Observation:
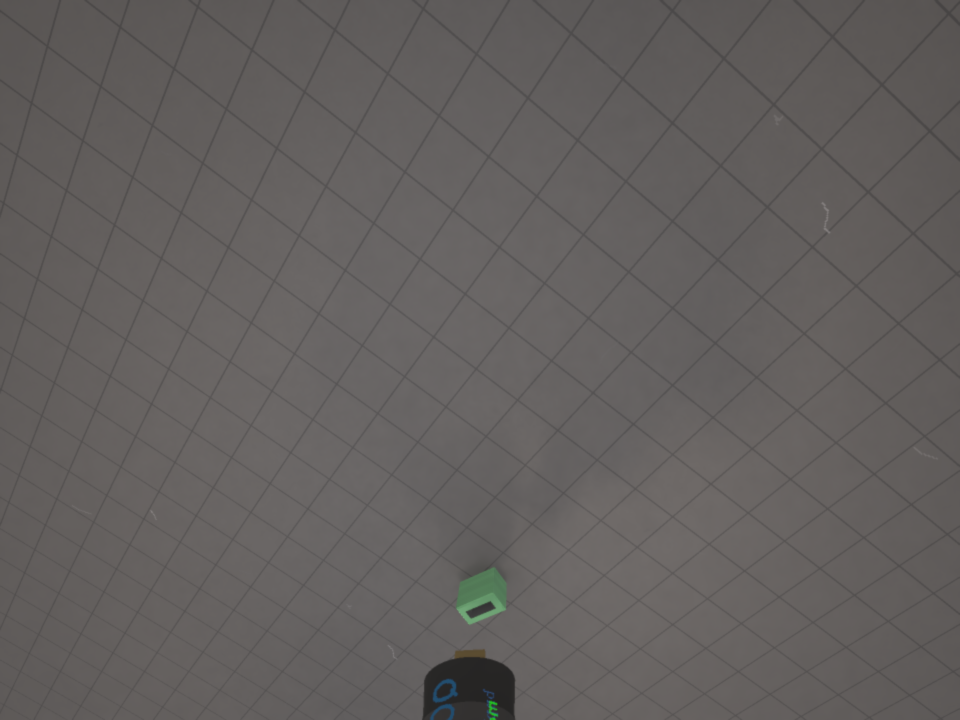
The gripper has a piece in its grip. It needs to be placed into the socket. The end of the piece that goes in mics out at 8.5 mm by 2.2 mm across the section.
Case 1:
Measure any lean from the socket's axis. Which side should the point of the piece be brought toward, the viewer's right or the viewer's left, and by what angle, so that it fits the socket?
The viewer's right, 5°
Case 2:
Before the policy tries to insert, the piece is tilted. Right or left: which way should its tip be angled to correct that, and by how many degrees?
Right, 5 degrees
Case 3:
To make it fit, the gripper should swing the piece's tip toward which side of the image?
Right
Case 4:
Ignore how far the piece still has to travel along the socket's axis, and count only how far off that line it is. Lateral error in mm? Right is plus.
-2 mm
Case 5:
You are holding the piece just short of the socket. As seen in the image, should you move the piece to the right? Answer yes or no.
Yes
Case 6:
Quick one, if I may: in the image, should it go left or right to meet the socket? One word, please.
right
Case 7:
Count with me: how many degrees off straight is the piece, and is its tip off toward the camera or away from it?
6 degrees, away from the camera.
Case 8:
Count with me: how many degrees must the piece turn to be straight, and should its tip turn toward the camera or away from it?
6 degrees, toward the camera.
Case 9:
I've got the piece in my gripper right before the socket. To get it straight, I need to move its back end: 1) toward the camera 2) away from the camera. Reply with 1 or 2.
2
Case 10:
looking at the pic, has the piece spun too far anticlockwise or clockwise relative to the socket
clockwise
